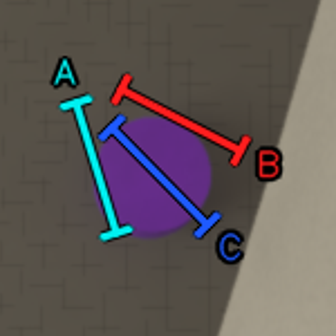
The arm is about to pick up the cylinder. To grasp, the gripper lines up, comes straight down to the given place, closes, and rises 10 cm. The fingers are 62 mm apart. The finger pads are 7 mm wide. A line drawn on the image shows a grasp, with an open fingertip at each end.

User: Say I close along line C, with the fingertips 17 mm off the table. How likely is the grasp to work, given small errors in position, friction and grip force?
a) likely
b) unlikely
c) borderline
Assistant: a
